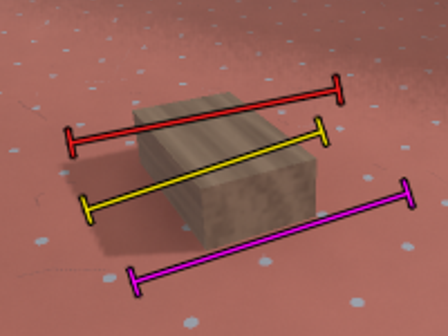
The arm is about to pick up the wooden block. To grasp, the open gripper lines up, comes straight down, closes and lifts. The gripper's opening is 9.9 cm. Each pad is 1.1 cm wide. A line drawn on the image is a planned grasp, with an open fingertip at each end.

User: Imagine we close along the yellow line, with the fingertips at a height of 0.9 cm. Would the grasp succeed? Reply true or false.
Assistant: true
